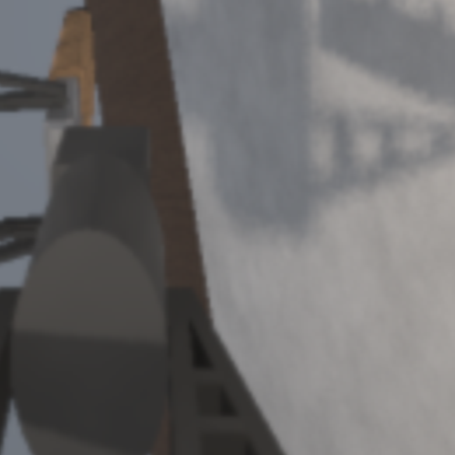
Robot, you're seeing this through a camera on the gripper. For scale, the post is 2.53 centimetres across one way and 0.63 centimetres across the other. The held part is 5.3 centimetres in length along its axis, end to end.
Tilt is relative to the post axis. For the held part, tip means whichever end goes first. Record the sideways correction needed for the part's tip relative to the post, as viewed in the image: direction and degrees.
Left, 3°
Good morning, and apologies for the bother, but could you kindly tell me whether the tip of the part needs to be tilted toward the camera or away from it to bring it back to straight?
Away
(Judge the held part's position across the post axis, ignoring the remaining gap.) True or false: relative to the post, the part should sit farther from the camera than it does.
False
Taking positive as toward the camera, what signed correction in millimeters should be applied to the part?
+2.0 mm
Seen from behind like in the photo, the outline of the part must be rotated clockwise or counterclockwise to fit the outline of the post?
counterclockwise
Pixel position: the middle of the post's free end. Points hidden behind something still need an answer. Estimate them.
(61, 182)
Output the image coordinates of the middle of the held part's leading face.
(107, 214)
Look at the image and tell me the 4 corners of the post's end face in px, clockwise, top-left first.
(48, 128), (68, 127), (75, 235), (55, 236)
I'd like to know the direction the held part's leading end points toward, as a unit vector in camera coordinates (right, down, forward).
[0.00, -0.20, 0.98]
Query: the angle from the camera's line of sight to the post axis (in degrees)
19
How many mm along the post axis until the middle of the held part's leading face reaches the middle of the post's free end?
11.7 mm
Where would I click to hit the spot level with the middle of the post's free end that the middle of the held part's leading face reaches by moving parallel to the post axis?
(106, 194)
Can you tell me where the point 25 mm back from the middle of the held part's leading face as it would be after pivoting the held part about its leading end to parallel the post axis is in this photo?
(107, 269)
